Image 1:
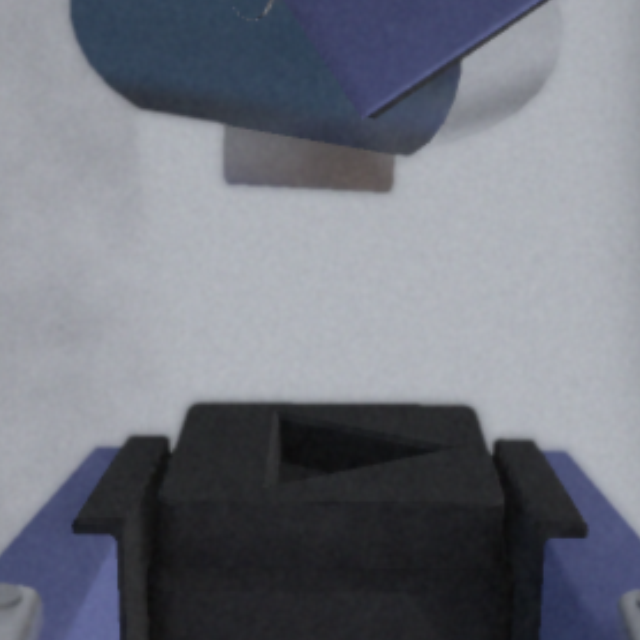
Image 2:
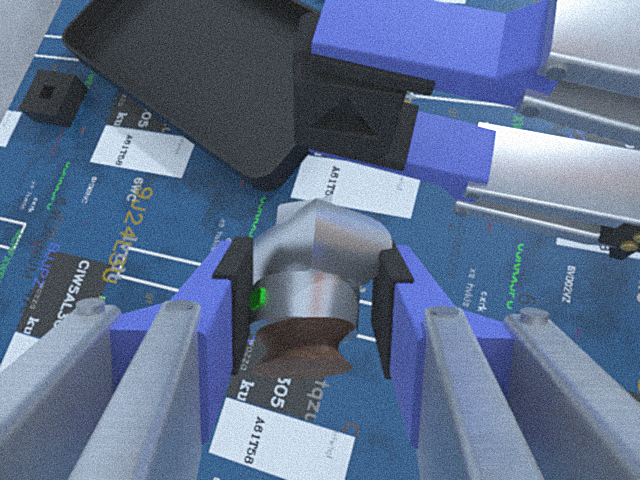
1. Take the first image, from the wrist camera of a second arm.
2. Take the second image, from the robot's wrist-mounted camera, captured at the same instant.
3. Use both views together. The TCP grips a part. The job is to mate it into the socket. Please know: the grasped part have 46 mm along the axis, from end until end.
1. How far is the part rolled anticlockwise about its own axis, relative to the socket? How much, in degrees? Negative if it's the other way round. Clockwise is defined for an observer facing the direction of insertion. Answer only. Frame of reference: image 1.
-31

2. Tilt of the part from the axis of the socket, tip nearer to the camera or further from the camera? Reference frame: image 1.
further

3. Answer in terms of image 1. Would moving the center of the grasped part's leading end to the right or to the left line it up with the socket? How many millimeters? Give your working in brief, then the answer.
Tip at (309, 179), socket at (331, 446)
Gap along the axis ≈ 27.5 mm
Pushed straight in, it lands at (309, 429)
Its miss has a component of 22.7 px to the left
Scale that way ≈ 9.12 px/mm
Offset = 22.7 / 9.12 = 2.5 mm
So: right, 2.5 mm

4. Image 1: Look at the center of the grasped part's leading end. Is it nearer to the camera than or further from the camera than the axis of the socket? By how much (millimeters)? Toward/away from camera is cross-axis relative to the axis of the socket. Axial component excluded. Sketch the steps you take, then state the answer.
Image 1: tip at (309, 179), socket at (331, 446)
Image 2: tip at (313, 207), socket at (344, 122)
Let g be the gap along the axis, d the offset away from image 1's camera, and s the offset to the right in image 1
s ≈ -2.5 mm
In image 1 it looks 27.6 mm out along the axis: 0.94 g + 0.35 d = 27.6
In image 2 it looks -5.3 mm across the axis (right is positive): -1.0 d - 0.02 s = -5.3
Solving: g = 27.4 mm, d = 5.4 mm
So: further, 5.4 mm

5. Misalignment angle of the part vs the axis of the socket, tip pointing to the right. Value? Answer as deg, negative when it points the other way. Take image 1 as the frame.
-2

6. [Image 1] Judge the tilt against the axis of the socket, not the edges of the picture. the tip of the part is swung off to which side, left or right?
left

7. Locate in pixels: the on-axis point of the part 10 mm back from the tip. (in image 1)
(313, 79)

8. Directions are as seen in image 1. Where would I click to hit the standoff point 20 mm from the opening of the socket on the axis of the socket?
(333, 262)

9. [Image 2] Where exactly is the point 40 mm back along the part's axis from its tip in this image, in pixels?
(301, 347)

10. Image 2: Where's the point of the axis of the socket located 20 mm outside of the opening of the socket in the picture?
(335, 182)

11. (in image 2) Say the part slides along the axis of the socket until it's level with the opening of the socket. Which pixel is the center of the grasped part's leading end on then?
(326, 124)

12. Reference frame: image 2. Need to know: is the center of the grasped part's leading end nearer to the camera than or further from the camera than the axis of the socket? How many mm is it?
further, 2.7 mm

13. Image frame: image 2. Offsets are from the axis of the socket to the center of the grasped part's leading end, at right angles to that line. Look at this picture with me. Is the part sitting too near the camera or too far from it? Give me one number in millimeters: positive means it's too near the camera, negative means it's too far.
-2.7 mm
